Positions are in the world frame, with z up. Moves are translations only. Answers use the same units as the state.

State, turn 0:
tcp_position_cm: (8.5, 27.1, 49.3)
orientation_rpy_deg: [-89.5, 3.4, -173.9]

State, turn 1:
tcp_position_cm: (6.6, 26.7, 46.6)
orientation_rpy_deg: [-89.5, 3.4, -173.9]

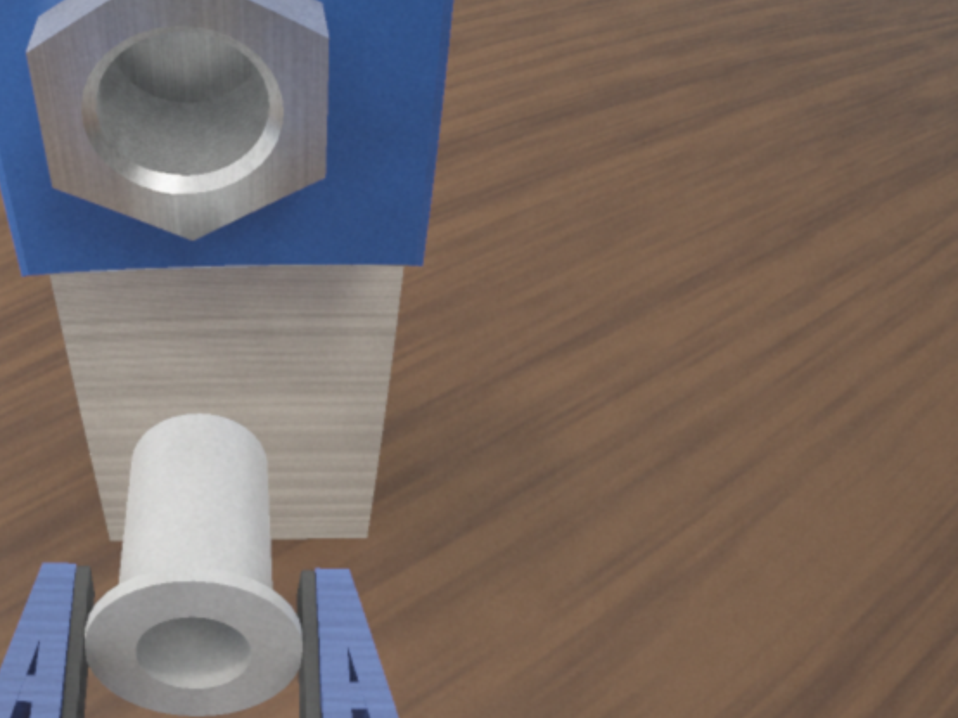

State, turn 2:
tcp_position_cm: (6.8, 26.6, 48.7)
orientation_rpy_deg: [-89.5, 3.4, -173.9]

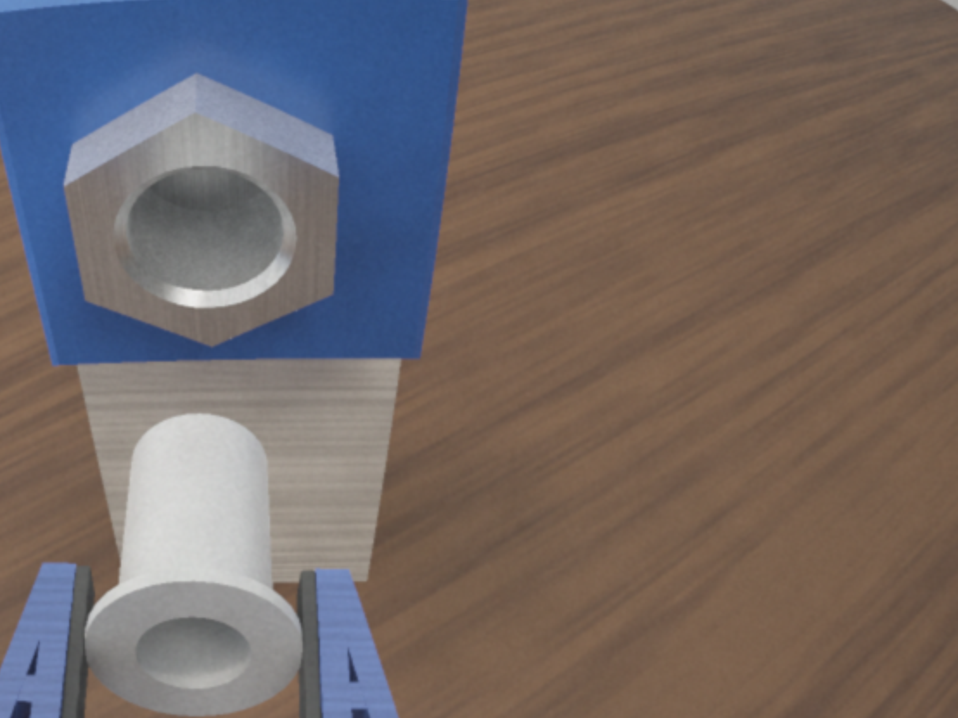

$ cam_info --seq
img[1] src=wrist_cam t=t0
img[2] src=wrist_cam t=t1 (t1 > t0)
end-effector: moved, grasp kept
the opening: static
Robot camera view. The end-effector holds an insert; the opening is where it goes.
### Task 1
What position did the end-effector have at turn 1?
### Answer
(6.6, 26.7, 46.6)

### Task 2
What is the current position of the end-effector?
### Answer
(6.8, 26.6, 48.7)

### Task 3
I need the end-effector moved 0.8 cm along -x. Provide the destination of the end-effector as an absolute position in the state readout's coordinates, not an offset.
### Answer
(6.0, 26.6, 48.7)
